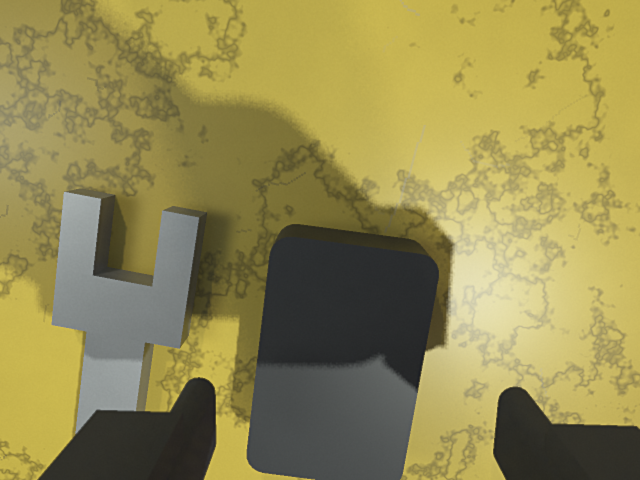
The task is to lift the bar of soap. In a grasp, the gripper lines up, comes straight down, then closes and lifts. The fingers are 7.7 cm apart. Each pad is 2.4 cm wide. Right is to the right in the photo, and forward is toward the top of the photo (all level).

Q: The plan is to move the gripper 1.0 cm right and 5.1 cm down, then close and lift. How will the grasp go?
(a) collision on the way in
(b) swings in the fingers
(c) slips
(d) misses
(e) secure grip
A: a

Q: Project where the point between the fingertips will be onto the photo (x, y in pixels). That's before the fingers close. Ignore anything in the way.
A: (376, 348)
